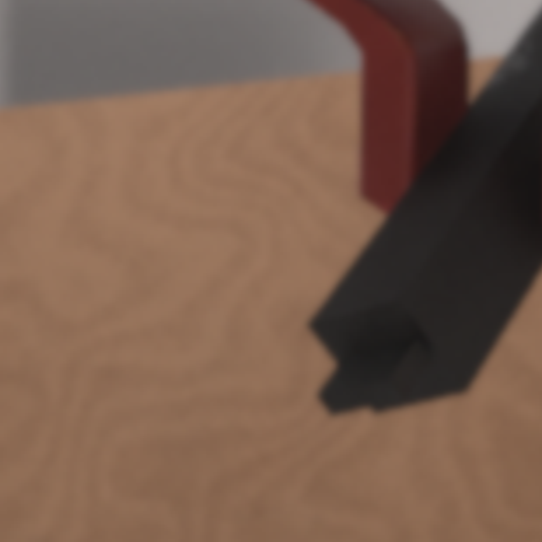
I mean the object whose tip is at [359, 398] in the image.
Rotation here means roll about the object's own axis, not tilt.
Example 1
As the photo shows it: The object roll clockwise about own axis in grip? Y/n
no
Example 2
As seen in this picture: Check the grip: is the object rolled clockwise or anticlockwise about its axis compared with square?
anticlockwise
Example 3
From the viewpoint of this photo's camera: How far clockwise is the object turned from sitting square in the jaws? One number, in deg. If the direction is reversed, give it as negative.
-23
